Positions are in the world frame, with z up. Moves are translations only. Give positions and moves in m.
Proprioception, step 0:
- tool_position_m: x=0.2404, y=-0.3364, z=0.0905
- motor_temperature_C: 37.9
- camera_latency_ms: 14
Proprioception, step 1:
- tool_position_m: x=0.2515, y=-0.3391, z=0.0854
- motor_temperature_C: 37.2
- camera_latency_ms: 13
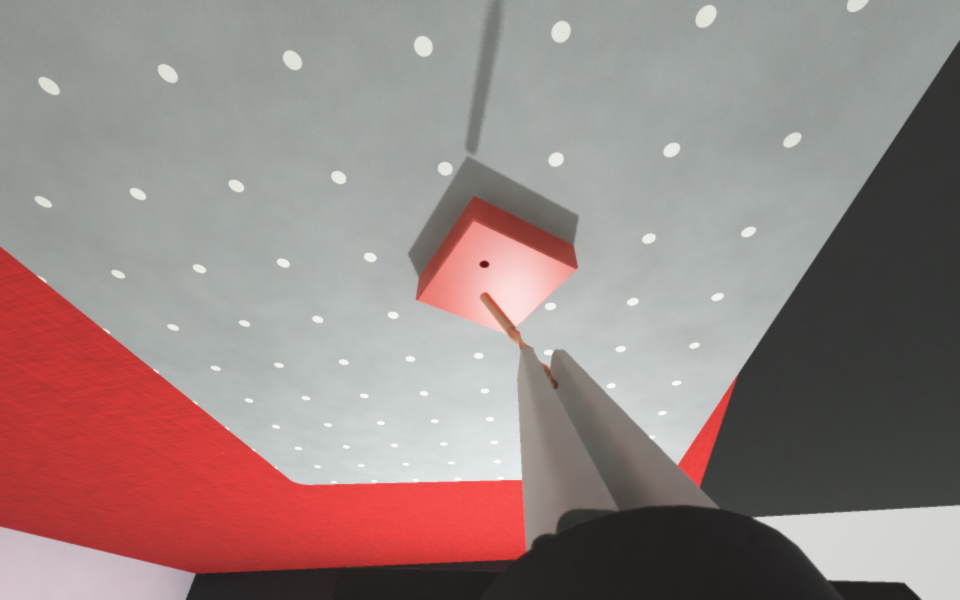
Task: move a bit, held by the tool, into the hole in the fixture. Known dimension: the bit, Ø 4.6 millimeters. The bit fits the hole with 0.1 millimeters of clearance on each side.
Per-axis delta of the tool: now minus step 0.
x=0.0111, y=-0.0027, z=-0.0051
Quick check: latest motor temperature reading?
37.2 C
